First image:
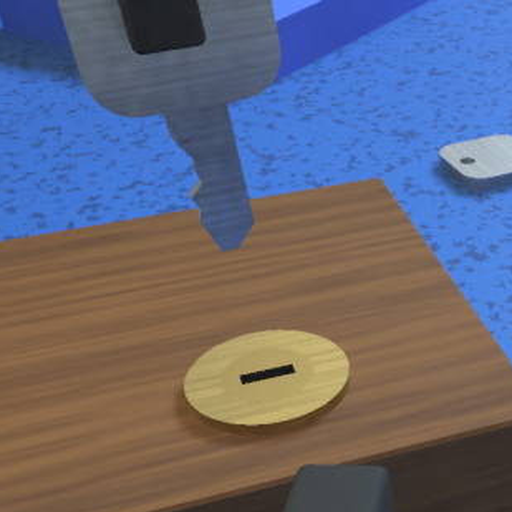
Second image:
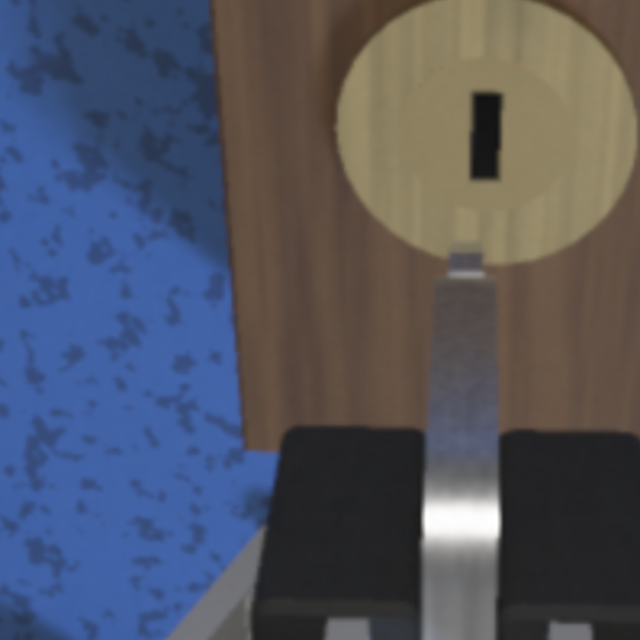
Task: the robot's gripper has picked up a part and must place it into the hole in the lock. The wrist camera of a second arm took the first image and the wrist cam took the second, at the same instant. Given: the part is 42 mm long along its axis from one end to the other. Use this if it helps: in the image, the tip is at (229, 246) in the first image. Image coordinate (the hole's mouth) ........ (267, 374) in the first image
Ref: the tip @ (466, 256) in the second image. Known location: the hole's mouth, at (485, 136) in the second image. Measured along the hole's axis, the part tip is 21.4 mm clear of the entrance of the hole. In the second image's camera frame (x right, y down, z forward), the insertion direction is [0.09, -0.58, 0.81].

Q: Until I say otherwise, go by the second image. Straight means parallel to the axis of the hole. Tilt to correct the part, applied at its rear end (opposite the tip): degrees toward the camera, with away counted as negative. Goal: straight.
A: -2.5°
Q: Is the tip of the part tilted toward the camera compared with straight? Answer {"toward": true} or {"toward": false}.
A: {"toward": false}
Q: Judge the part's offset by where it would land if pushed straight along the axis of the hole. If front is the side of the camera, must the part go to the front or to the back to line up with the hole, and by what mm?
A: To the back, 1.7 mm.
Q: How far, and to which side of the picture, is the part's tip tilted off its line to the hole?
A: 3.7° to the left
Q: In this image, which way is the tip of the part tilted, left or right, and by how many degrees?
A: Left, 3.7 degrees
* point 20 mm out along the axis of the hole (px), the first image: (243, 253)
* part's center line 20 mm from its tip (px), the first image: (191, 95)
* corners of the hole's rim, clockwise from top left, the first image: (239, 375), (292, 364), (295, 373), (242, 385)
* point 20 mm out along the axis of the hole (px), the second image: (466, 266)
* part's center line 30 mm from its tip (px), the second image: (460, 532)
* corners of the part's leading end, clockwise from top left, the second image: (449, 241), (482, 242), (481, 271), (449, 271)
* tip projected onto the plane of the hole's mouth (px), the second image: (487, 117)
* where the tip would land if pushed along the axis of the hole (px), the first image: (256, 376)
